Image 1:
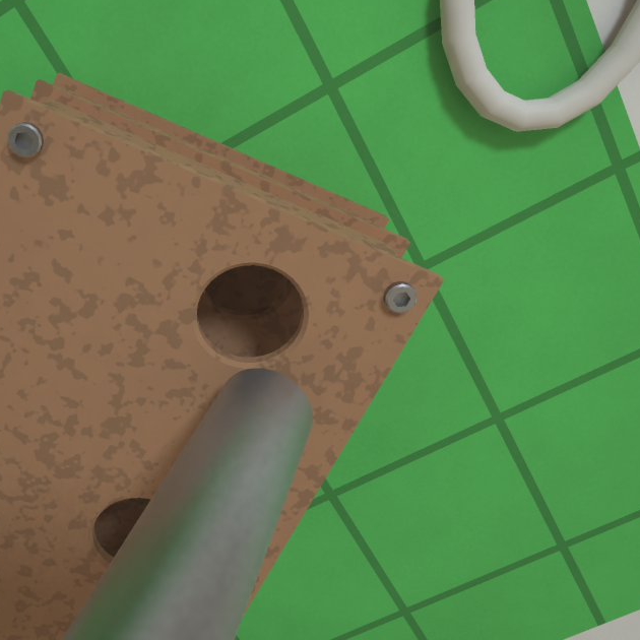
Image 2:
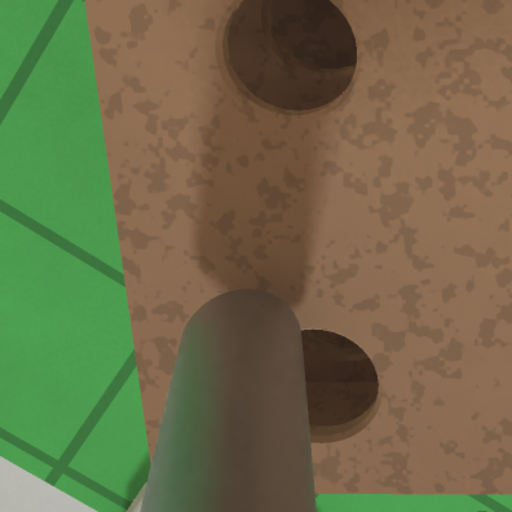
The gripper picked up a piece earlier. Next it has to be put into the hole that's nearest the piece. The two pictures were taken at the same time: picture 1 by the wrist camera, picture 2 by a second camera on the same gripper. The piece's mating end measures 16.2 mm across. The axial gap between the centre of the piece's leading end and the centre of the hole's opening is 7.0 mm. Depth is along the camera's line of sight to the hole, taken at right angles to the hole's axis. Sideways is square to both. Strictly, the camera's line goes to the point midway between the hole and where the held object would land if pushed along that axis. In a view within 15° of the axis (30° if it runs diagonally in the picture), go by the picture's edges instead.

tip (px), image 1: [265, 411]
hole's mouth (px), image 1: [250, 317]
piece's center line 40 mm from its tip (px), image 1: [169, 605]
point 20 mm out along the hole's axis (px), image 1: [258, 377]
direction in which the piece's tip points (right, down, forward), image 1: [0.34, -0.33, 0.88]
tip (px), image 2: [241, 346]
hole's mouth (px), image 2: [316, 386]
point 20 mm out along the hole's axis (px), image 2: [276, 493]
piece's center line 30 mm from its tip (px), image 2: [232, 476]
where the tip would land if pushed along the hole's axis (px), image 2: [257, 316]
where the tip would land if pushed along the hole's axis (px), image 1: [262, 388]
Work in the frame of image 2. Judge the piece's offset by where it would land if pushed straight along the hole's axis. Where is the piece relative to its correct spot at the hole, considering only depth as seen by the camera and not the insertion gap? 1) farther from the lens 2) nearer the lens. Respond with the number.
2
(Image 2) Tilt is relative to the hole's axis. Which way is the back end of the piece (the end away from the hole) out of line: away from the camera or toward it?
Toward it
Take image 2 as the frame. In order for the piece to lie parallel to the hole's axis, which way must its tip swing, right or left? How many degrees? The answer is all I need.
right, 12 deg
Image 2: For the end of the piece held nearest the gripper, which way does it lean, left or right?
right
